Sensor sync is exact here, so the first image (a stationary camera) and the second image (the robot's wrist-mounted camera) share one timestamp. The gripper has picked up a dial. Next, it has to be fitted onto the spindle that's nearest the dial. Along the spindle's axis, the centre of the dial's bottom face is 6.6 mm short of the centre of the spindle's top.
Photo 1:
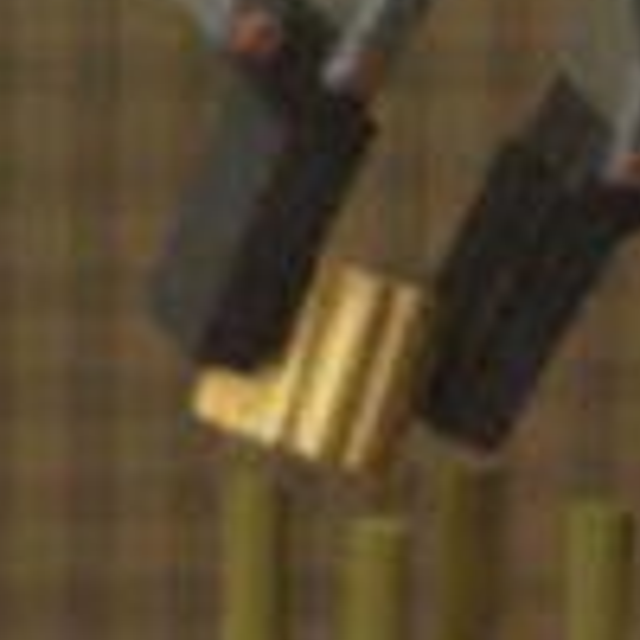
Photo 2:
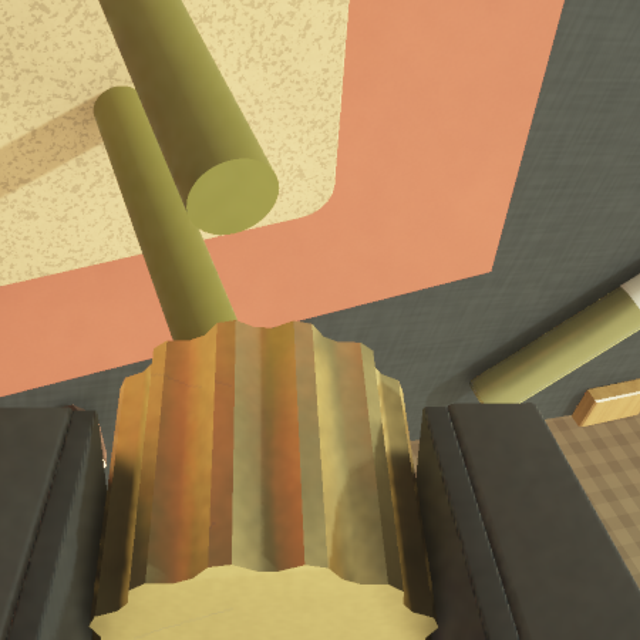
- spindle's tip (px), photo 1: (259, 480)
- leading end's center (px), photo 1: (293, 442)
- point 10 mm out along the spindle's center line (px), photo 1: (261, 404)
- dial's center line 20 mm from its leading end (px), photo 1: (343, 292)
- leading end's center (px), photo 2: (260, 416)
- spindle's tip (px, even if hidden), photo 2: (240, 420)
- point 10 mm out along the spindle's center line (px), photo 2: (269, 496)
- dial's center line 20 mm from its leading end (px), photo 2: (262, 613)
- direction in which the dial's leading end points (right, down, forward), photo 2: [-0.01, -0.71, 0.70]
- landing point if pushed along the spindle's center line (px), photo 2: (240, 366)
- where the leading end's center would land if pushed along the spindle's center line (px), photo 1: (292, 492)
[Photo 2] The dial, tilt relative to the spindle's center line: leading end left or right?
right
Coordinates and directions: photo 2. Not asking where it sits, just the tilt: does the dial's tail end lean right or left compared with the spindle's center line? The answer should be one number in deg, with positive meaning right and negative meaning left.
-17
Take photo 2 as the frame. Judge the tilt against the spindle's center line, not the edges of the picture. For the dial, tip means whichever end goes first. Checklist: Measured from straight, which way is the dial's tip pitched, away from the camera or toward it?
The tip is pitched 6° away from the camera.
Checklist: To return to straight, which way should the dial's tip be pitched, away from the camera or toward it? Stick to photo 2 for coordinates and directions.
The tip should be pitched 6° toward the camera.
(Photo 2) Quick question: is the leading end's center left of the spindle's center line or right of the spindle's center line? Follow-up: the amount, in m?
right, 0.0021 m
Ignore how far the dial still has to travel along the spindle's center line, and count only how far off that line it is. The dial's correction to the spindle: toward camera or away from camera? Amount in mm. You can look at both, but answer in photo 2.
Away from camera, 9.2 mm.
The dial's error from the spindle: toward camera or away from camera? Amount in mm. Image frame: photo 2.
Toward camera, 9.2 mm.
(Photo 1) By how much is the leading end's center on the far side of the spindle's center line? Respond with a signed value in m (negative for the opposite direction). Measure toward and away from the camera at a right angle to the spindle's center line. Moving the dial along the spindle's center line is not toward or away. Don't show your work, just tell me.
-0.0085
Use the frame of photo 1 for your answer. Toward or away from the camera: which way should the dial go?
Away from the camera
